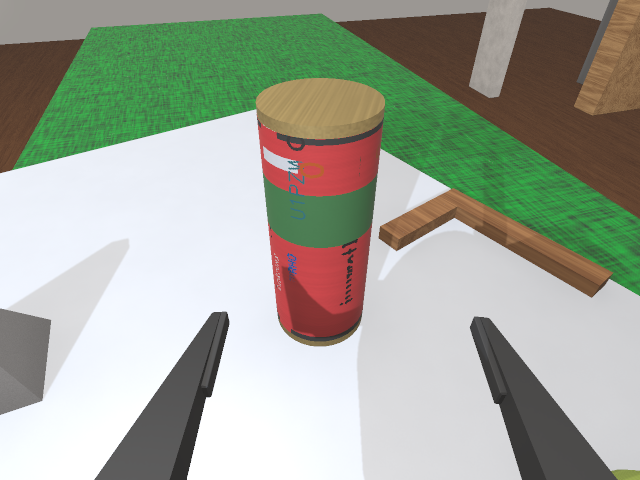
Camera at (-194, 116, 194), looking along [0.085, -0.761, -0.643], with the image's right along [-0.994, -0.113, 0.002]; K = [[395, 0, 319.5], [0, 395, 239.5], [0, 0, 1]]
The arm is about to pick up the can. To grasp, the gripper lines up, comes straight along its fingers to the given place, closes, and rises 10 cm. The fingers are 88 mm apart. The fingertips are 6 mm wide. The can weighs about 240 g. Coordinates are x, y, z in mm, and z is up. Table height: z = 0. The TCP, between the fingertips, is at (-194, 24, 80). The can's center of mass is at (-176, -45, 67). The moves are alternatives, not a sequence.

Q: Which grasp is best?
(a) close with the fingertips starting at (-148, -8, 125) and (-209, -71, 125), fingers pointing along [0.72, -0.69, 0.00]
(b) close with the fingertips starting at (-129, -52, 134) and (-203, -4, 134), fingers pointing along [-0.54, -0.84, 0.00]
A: (a)

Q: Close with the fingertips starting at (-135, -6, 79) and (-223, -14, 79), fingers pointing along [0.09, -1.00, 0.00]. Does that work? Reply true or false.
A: false
